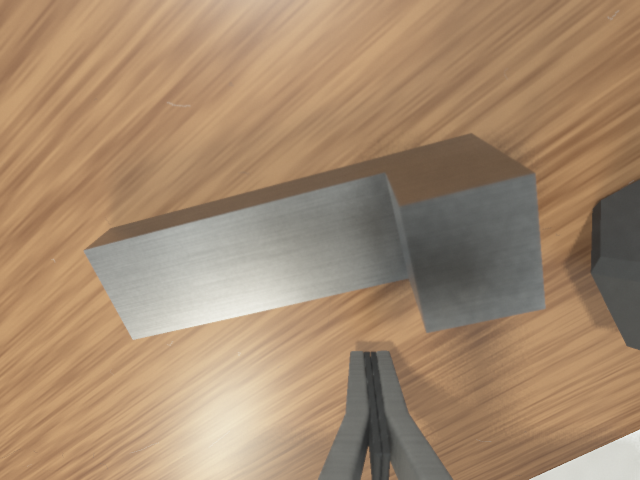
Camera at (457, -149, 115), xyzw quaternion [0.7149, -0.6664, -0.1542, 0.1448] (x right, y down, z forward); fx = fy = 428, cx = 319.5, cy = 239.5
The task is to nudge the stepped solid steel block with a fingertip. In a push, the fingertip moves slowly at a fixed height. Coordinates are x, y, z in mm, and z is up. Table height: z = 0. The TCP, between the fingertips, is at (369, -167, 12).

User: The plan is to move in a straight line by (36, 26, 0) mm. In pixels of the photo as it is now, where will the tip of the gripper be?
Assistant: (287, 254)

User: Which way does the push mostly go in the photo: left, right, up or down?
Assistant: up

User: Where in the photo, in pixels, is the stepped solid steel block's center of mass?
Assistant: (331, 240)

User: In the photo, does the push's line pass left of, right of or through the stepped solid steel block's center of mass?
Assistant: Left of it

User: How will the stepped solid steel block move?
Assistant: It slides, and turns clockwise by about 25° (seen from above).
